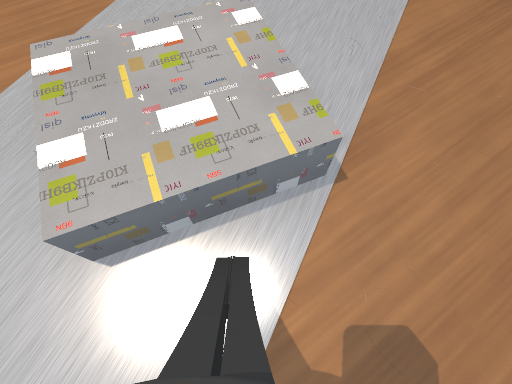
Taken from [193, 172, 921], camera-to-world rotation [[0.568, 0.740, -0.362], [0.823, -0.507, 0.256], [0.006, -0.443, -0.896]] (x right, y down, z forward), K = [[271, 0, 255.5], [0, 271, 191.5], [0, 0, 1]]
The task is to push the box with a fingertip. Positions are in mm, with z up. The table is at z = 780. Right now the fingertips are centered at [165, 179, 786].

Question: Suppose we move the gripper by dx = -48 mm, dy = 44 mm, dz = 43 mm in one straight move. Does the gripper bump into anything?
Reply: Yes.

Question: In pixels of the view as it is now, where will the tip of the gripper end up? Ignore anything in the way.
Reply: [251, 99]

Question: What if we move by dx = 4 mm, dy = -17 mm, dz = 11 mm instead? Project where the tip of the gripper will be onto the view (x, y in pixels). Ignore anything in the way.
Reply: [203, 286]

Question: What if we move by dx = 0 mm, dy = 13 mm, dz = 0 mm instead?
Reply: [255, 247]

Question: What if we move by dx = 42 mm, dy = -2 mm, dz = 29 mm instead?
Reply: [288, 352]

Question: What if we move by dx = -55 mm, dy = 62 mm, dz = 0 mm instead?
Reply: [270, 132]
